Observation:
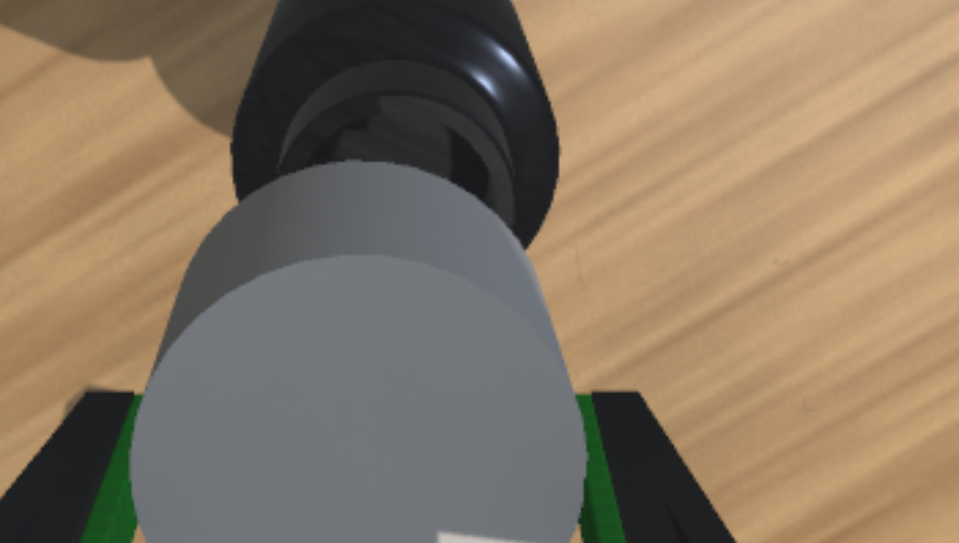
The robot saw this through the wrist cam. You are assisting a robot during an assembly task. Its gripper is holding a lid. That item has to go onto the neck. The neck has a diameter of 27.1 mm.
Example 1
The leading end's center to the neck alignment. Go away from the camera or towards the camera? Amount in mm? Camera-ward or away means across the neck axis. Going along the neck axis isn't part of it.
2.0 mm away

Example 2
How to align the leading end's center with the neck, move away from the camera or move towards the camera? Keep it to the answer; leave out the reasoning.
Away

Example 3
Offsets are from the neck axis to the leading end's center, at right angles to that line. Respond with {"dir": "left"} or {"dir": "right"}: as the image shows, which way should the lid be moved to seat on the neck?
{"dir": "right"}

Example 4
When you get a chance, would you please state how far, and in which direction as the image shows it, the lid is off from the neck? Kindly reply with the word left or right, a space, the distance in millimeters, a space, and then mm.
left 3.0 mm

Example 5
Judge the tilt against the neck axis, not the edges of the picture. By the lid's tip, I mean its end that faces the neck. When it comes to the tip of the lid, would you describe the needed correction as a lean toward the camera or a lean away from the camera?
Toward

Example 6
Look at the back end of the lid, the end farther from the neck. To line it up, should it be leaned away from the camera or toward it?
Away

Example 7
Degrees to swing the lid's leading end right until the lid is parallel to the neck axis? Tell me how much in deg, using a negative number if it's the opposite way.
+1
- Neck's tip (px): [395, 210]
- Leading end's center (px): [360, 340]
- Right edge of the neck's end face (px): [514, 212]
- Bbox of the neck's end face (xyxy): [276, 95, 513, 320]
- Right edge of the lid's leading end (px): [547, 342]
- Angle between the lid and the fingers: 3°
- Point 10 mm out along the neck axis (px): [395, 244]

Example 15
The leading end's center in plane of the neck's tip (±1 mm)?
No
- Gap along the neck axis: 37.2 mm
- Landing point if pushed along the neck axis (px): [368, 191]
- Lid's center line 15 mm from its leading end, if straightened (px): [356, 428]
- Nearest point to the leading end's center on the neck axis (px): [395, 363]
